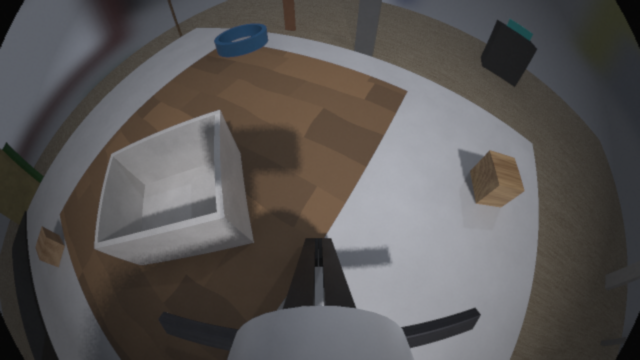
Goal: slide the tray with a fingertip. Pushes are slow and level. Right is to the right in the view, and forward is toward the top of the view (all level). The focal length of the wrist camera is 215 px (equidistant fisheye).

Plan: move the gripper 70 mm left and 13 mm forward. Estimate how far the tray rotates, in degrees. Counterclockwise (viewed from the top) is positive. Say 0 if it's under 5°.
0

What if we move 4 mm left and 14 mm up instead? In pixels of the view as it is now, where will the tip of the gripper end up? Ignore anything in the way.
(311, 236)

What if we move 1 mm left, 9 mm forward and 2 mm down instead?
(316, 229)

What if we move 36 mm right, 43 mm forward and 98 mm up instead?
(403, 79)

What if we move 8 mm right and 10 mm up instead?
(331, 238)

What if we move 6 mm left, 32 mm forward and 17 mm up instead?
(309, 189)
